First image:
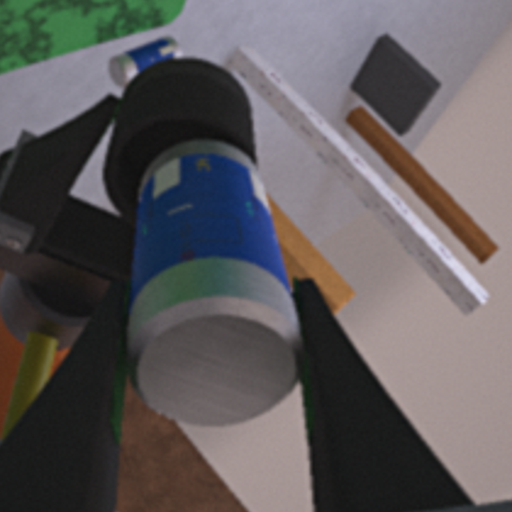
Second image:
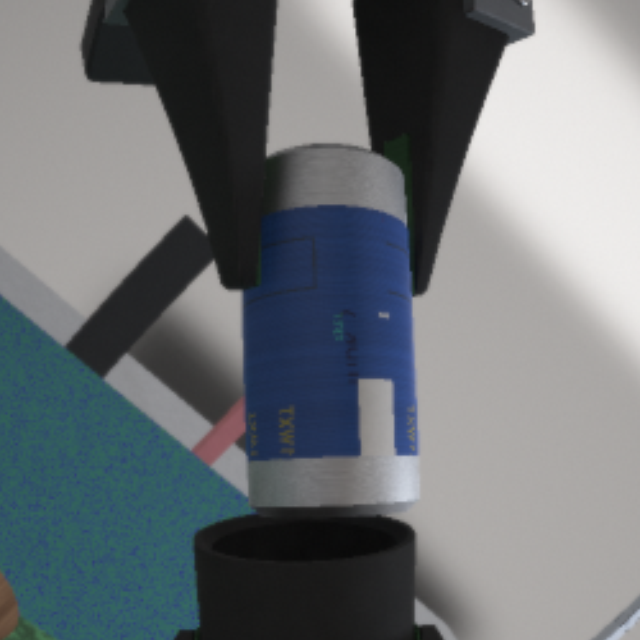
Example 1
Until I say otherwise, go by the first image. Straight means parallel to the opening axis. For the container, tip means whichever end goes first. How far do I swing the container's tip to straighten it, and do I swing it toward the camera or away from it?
8°, toward the camera

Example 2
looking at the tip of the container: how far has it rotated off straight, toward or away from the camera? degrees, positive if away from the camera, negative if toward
+8°

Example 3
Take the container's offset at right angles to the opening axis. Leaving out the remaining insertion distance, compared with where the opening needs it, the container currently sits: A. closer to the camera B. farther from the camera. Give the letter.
B

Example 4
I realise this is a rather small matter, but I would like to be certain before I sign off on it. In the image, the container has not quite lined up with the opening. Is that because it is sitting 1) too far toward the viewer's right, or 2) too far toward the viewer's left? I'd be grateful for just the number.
1

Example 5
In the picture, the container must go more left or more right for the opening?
More left

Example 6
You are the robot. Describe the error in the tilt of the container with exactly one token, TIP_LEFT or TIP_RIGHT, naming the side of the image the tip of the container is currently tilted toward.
TIP_LEFT

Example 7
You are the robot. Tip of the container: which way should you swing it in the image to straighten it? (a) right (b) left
a

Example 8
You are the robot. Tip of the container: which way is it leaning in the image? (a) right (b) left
b
